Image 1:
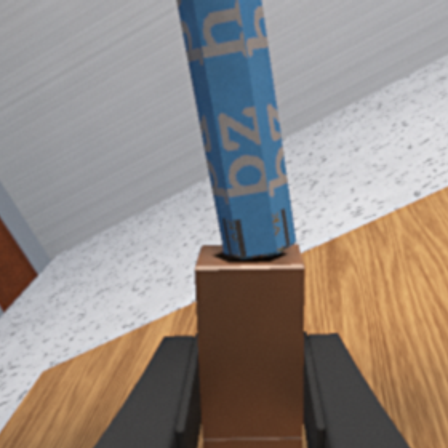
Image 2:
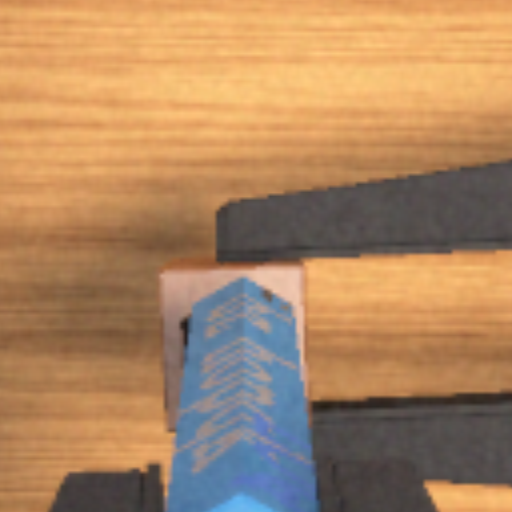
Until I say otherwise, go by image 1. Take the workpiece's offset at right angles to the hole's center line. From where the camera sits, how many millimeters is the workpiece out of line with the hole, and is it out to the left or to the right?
2.0 mm, to the right

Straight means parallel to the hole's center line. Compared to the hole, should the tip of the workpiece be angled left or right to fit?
Left.

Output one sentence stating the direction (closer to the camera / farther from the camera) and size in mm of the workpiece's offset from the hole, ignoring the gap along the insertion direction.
The workpiece is 1.1 mm closer to the camera.

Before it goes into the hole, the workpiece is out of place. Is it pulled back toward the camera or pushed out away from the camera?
Pulled back
